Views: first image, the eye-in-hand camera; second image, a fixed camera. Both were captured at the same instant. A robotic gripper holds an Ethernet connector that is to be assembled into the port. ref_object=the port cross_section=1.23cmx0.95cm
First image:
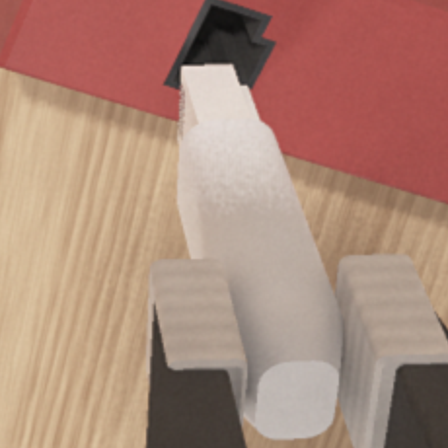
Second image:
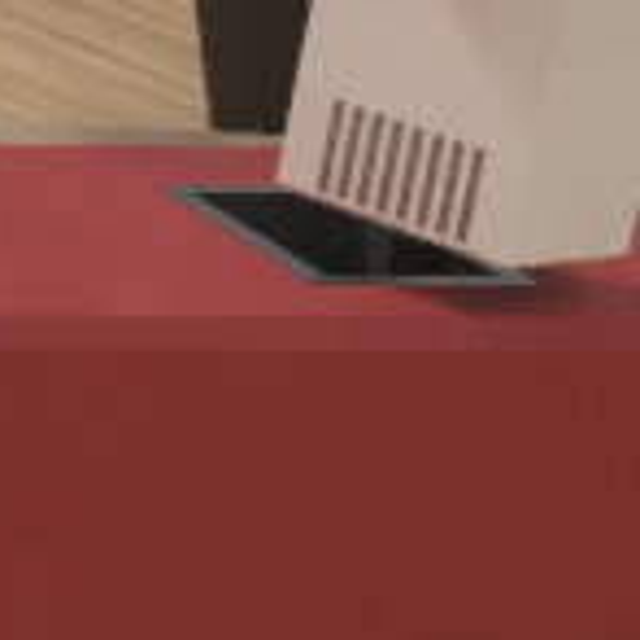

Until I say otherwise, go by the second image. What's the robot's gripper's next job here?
Turn the Ethernet connector 21.2° clockwise, as seen from its tail end. Move the Ethernet connector 3.8 mm to the left and 5.5 mm away from the viewer. Then push it straight in.
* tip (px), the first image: x=204, y=101
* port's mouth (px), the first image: x=217, y=50
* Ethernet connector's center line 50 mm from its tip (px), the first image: x=288, y=374
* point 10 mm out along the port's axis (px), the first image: x=229, y=90
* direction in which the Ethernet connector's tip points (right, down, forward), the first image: [-0.05, -0.50, 0.86]
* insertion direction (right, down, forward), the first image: [-0.03, -0.48, 0.88]
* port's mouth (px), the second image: x=343, y=235
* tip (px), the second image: x=448, y=223
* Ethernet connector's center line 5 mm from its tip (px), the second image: x=476, y=92
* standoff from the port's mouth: 2.3 mm
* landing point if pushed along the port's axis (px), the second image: x=437, y=281
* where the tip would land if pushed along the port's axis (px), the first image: x=201, y=92
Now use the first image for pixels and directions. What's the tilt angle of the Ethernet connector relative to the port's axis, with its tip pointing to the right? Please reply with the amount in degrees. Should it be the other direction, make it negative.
-0.7
